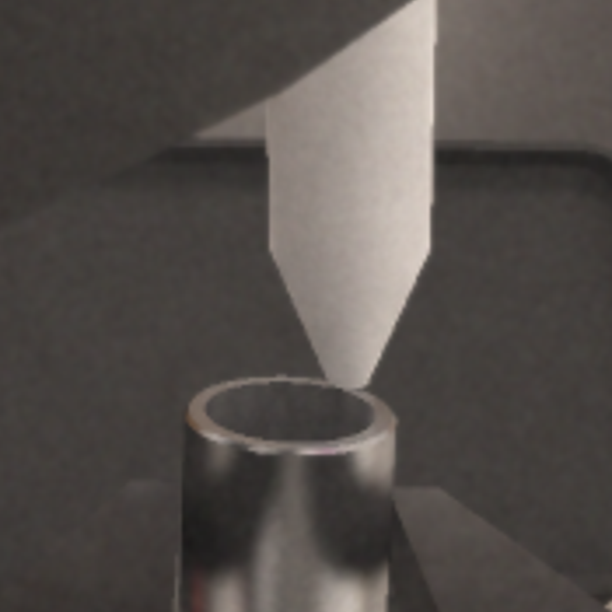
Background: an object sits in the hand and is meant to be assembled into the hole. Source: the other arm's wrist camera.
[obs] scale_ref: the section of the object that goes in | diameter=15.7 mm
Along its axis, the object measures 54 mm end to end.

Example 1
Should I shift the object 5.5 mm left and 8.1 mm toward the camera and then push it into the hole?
Not yet. Swing the object's back end 2 degrees right and 2 degrees away from the camera, pivoting on its tip. Then make that move, and slide it straight in.

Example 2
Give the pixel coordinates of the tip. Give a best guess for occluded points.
[347, 382]

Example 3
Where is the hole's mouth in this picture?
[290, 410]

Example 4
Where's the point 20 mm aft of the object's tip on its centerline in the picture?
[349, 187]

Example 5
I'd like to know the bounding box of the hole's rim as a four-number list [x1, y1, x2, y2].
[205, 381, 376, 442]

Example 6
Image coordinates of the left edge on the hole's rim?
[205, 405]

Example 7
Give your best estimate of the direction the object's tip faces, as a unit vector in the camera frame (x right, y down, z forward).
[0.01, 0.98, 0.22]

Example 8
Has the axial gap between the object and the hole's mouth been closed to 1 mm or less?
Yes

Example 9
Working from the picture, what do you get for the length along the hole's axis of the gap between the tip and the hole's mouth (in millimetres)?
0.3

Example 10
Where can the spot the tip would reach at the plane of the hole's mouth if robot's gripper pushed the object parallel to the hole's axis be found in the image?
[347, 384]
